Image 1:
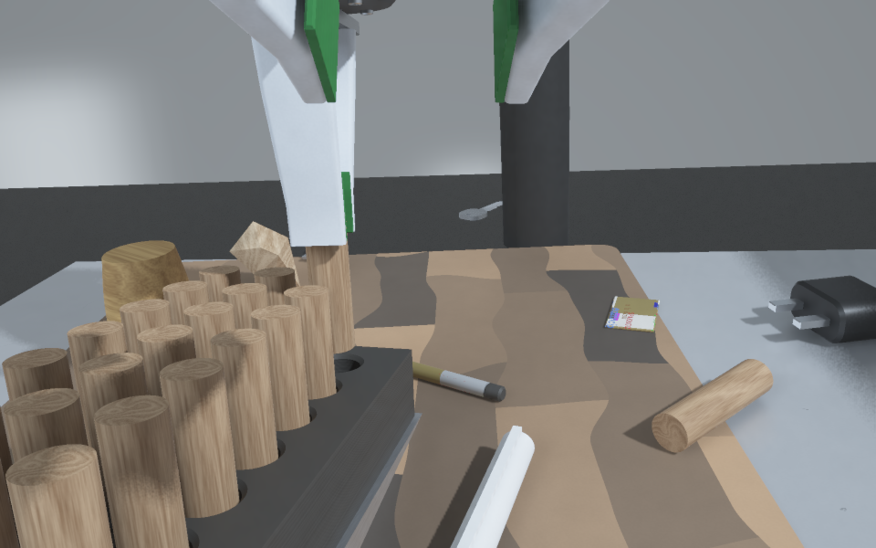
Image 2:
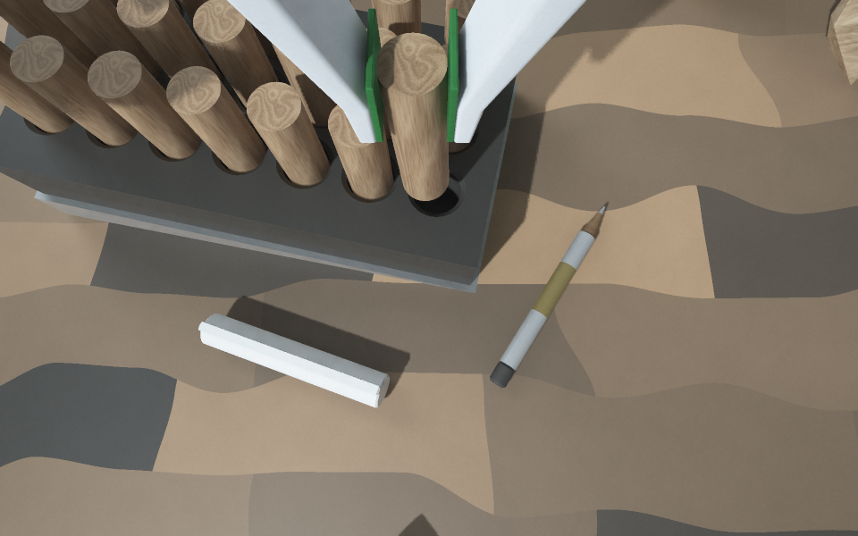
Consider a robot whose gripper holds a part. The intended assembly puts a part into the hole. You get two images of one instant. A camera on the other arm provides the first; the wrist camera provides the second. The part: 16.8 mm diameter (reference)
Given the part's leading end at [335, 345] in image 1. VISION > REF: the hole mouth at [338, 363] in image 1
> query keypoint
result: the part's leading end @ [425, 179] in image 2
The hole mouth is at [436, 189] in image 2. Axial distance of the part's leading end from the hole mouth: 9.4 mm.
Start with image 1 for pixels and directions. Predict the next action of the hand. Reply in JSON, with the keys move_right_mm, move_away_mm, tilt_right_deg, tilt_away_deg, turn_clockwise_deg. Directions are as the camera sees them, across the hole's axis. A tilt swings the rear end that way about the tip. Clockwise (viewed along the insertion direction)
{"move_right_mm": 0.8, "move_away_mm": 4.0, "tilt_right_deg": 1, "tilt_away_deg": 2, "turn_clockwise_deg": 0}
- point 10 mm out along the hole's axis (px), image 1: [336, 341]
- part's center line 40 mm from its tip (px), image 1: [327, 253]
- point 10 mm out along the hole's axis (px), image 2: [437, 178]
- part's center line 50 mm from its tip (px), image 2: [416, 102]
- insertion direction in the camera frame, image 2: [0.00, 0.23, 0.97]
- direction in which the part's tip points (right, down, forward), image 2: [0.04, 0.23, 0.97]
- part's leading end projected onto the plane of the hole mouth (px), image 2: [425, 188]
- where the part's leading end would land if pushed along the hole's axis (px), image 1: [336, 366]
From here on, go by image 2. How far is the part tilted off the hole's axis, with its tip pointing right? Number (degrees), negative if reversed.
3
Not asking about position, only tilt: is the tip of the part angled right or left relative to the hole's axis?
right
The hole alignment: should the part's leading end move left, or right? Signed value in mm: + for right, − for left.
4.1
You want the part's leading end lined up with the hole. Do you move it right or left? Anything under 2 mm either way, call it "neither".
right
